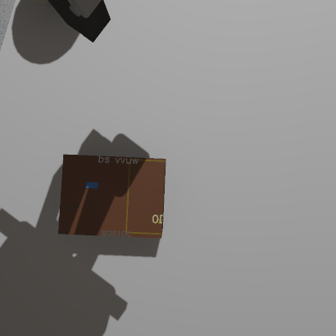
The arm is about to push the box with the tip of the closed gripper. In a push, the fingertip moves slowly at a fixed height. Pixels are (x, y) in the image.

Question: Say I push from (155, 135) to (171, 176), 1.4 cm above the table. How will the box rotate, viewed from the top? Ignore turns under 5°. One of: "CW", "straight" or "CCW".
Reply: CW
